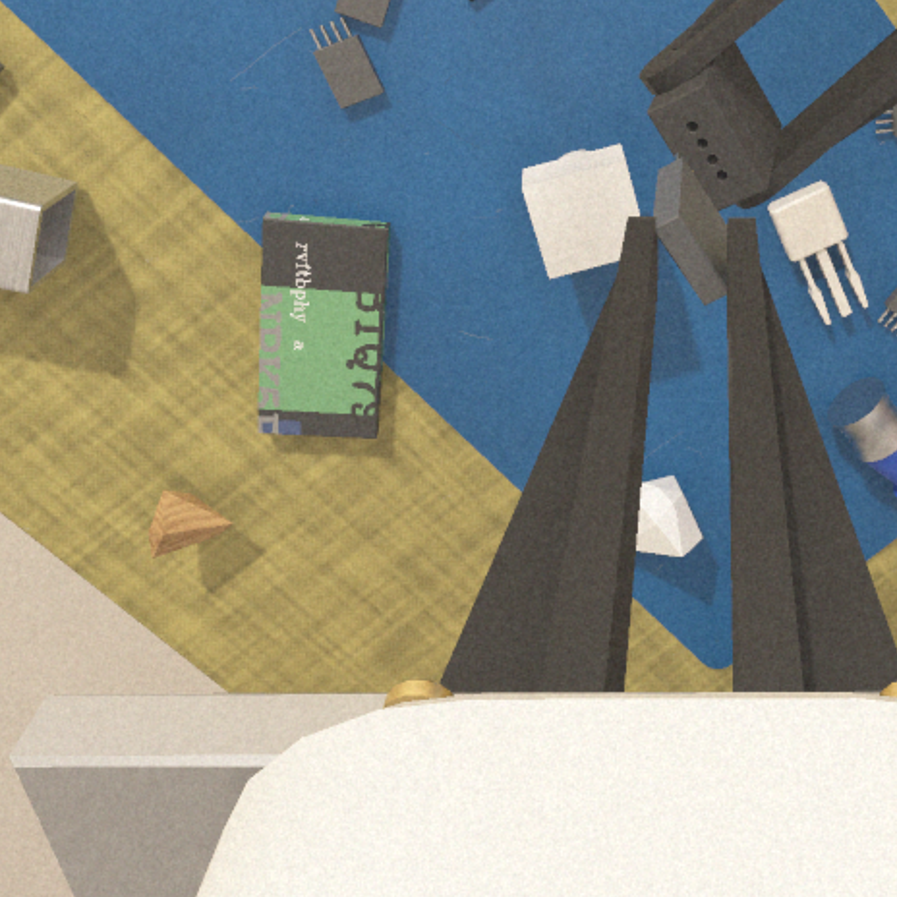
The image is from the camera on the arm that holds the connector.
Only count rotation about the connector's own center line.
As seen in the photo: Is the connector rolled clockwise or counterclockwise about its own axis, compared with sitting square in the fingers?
counterclockwise
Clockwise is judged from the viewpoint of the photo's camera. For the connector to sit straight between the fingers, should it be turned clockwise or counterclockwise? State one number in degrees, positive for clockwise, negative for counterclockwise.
30
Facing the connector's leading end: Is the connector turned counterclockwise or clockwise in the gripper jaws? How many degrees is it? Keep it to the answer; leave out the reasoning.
30° clockwise
